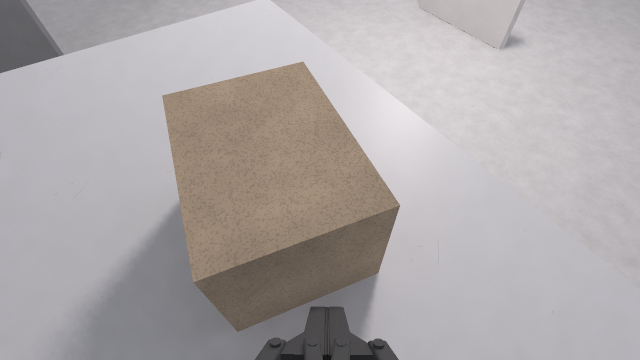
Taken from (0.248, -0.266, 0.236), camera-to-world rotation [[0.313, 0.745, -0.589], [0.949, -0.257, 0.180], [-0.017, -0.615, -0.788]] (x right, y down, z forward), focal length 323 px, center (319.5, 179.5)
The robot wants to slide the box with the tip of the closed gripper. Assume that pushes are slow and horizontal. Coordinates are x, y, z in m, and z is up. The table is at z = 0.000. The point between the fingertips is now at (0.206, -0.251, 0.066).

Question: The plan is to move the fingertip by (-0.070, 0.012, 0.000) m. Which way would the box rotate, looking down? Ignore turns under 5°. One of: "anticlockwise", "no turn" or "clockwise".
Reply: anticlockwise

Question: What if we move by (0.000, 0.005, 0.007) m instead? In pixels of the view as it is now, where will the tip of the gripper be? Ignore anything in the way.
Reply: (336, 312)

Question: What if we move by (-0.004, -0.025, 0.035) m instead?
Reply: (266, 306)

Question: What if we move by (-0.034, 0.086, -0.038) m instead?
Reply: (426, 245)

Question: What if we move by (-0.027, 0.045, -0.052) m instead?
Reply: (375, 279)

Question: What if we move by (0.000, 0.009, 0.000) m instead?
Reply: (343, 313)

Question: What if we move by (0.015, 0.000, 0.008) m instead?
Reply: (337, 347)

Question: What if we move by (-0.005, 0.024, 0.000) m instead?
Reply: (366, 294)
